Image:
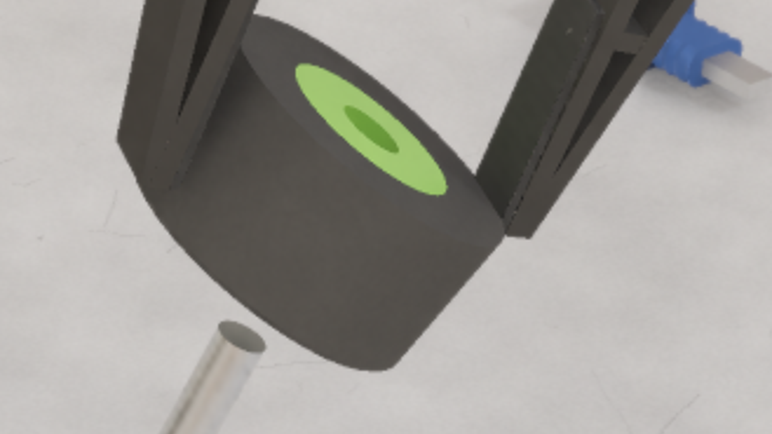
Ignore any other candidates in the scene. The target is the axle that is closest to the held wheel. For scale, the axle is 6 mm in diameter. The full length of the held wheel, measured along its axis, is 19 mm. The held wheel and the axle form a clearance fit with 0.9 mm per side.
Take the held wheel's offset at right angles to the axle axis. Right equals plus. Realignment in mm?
2.3 mm

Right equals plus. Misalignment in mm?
-2.3 mm

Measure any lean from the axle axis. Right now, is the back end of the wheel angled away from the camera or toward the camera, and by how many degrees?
Away from the camera, 7 degrees

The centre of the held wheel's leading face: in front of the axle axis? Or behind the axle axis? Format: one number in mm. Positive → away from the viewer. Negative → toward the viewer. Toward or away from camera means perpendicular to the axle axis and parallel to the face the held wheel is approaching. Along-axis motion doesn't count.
-1.7

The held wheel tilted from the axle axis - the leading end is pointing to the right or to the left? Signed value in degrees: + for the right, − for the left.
-11

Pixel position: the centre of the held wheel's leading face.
(262, 257)

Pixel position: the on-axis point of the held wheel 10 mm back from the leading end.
(318, 191)

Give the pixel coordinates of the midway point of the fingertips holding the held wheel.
(327, 190)

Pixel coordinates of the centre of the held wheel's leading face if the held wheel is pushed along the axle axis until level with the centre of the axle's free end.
(220, 332)

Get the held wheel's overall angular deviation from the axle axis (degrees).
13
